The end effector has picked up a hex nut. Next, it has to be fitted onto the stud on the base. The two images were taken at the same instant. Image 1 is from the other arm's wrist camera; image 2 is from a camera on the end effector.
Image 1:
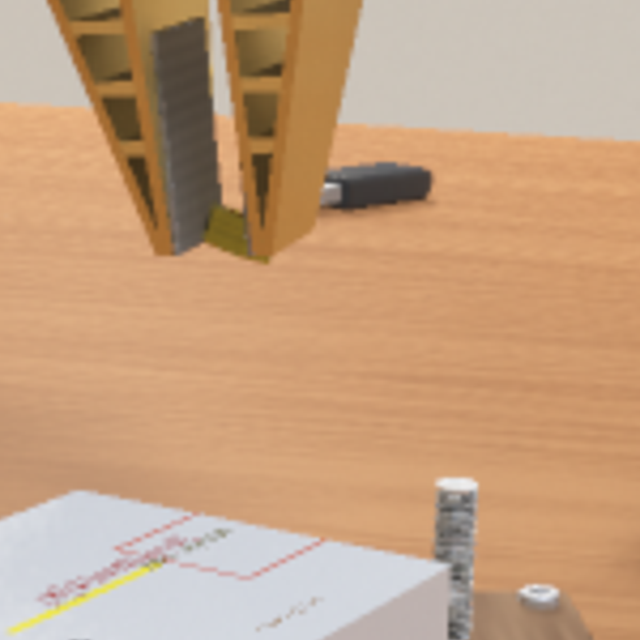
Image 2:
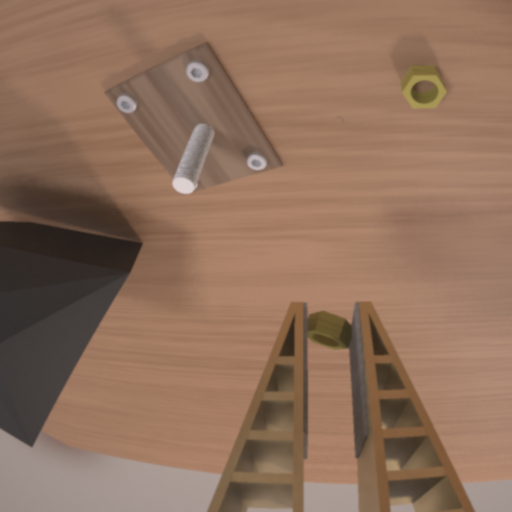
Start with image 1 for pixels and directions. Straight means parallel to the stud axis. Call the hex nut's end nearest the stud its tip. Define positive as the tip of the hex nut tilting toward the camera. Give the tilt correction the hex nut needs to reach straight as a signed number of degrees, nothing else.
-4
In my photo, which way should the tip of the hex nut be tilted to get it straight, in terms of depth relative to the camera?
Away from the camera
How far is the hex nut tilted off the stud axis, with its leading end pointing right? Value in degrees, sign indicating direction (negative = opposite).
-17
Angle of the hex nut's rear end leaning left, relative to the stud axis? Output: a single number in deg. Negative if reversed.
-17
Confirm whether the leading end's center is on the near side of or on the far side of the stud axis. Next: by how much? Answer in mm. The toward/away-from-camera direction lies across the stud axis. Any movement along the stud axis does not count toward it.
far side, 27.4 mm
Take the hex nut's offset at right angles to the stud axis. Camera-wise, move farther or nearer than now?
Nearer
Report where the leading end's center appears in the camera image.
(234, 251)
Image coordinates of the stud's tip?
(457, 483)
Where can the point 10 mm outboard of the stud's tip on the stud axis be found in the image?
(461, 410)
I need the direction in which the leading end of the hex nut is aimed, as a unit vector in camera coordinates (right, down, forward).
[-0.33, 0.89, 0.32]
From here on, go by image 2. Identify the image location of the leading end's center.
(332, 320)
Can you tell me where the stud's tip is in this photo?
(183, 186)
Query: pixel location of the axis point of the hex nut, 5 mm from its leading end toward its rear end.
(325, 340)
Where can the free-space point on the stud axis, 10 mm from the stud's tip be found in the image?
(172, 216)
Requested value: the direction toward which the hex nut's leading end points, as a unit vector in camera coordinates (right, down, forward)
[0.35, -0.81, 0.47]
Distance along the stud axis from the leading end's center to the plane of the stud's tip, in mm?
24.9 mm
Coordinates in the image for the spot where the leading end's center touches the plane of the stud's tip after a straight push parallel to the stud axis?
(337, 237)
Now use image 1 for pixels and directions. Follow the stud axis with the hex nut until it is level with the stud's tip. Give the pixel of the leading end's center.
(232, 423)
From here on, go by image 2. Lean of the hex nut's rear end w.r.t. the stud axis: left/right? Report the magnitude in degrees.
left, 13 degrees
